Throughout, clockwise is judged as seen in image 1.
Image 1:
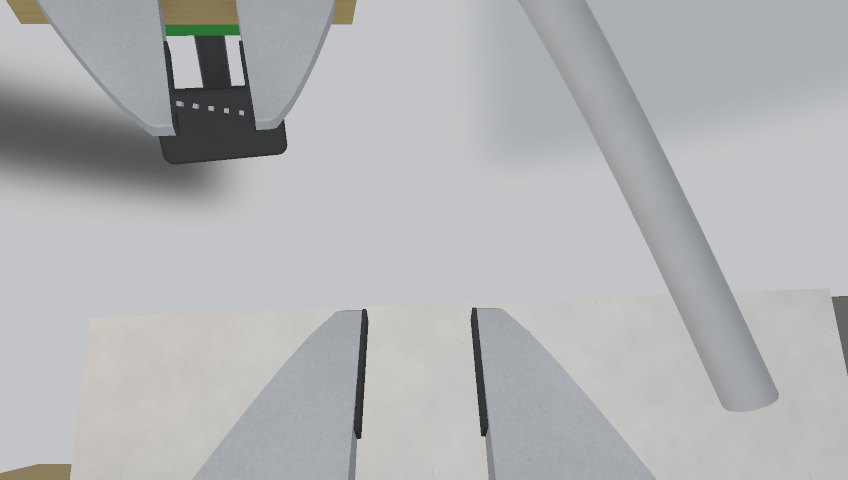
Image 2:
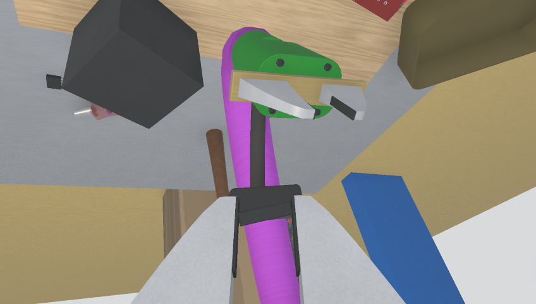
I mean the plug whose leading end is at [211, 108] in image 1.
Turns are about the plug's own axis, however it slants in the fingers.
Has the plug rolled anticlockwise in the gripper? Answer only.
No
